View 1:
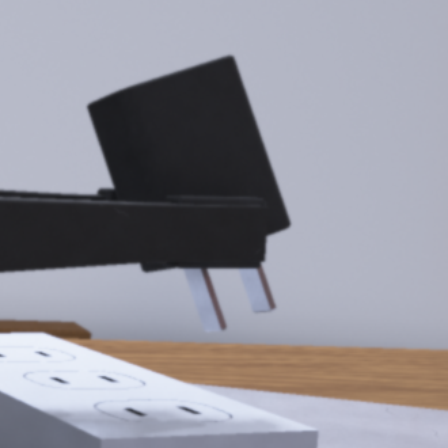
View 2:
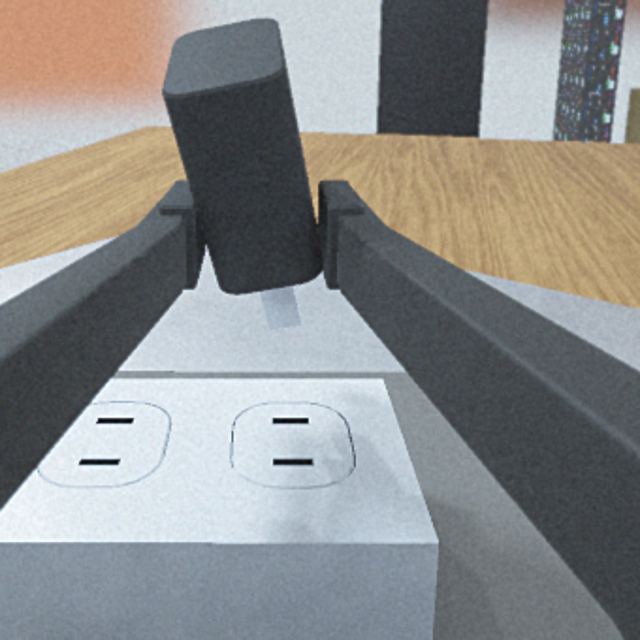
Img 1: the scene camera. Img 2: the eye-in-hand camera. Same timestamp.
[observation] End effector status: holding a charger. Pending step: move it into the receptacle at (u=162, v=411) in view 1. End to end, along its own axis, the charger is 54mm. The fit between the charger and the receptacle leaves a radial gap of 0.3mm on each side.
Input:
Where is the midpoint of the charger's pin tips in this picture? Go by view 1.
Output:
(240, 321)

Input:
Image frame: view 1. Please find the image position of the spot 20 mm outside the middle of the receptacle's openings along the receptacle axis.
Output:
(167, 315)

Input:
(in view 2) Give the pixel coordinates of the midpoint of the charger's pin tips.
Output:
(283, 305)

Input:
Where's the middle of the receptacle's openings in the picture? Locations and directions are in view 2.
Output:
(291, 440)

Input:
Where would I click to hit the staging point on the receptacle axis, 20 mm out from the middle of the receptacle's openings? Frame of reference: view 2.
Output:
(292, 337)

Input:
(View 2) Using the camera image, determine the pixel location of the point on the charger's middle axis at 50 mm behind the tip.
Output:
(229, 73)

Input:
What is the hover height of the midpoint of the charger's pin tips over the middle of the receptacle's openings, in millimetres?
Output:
18 mm

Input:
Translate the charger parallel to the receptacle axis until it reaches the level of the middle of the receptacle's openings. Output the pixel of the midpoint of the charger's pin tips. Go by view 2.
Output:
(283, 389)

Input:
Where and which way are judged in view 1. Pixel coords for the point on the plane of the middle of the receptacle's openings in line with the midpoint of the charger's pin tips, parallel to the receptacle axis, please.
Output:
(235, 407)

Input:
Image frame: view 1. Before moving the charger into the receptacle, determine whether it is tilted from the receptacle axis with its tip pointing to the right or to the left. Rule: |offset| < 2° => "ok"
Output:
Right

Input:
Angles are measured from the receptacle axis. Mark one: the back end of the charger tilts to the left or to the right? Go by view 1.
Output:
left

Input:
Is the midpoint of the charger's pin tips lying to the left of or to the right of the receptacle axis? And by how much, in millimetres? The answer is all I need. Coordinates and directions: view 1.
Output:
Right, 15 mm

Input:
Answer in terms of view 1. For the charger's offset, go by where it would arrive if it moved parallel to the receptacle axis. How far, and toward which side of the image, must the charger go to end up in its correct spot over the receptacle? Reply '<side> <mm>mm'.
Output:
left 15mm

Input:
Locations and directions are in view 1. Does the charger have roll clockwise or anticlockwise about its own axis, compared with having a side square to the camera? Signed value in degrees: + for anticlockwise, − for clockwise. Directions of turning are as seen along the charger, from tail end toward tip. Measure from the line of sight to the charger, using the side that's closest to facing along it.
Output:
33

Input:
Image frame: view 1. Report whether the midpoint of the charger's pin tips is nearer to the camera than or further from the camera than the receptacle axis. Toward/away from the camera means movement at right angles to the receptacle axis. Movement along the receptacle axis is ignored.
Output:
Further

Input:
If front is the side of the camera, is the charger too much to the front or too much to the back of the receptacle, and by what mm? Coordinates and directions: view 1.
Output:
Too much to the back, 11 mm.

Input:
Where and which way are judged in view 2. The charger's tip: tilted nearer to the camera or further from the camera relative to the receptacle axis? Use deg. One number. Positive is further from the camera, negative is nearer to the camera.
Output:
19

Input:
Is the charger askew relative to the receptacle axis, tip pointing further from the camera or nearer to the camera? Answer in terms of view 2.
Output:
Further

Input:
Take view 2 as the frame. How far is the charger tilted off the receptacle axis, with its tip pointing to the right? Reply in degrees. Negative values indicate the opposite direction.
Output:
11

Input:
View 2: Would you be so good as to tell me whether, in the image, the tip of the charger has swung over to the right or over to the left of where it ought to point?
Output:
It has swung 11° over to the right.
